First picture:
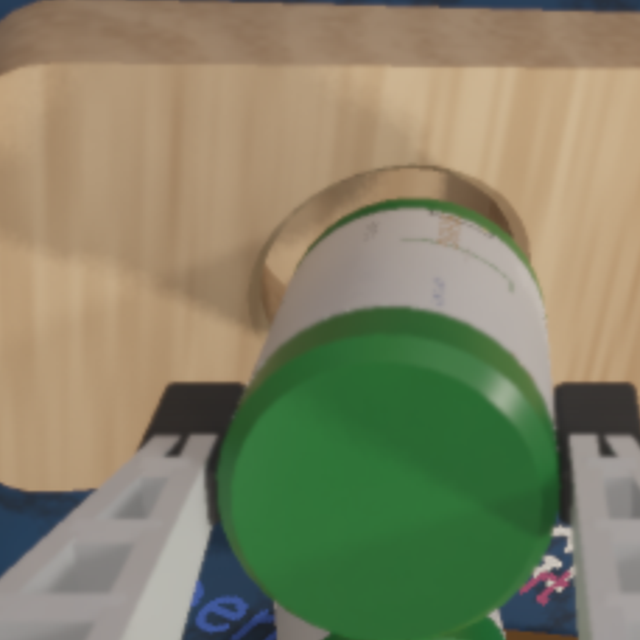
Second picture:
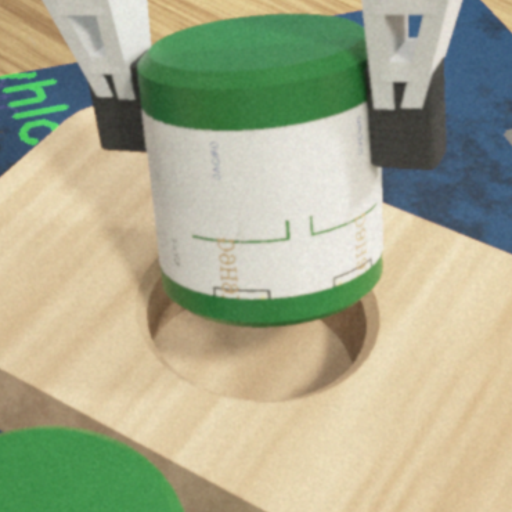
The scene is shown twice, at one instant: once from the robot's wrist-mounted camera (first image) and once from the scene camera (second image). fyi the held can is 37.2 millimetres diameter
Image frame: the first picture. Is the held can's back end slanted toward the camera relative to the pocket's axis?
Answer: yes
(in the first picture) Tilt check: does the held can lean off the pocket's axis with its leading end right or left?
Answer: right
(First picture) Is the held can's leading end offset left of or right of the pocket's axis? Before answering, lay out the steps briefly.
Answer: Leading end at (416, 314), pocket at (393, 284)
Gap along the axis ≈ 7.1 mm
Pushed straight in, it lands at (407, 281)
Its miss has a component of 14.1 px right
Scale that way ≈ 6.77 px/mm
Offset = 14.1 / 6.77 = 2.1 mm
Final answer: right
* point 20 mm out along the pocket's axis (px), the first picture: (419, 384)
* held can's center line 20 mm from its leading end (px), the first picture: (404, 391)
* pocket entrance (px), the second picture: (256, 307)
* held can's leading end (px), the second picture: (271, 281)
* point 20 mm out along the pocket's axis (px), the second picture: (266, 223)
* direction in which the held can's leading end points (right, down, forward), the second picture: [0.12, 0.89, 0.44]
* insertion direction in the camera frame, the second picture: [0.01, 0.69, 0.72]
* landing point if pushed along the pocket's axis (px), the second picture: (268, 310)
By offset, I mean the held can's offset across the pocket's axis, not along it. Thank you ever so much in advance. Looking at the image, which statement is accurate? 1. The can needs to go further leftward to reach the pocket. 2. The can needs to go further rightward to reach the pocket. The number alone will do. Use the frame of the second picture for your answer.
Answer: 1
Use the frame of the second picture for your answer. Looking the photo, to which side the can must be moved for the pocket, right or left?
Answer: Left
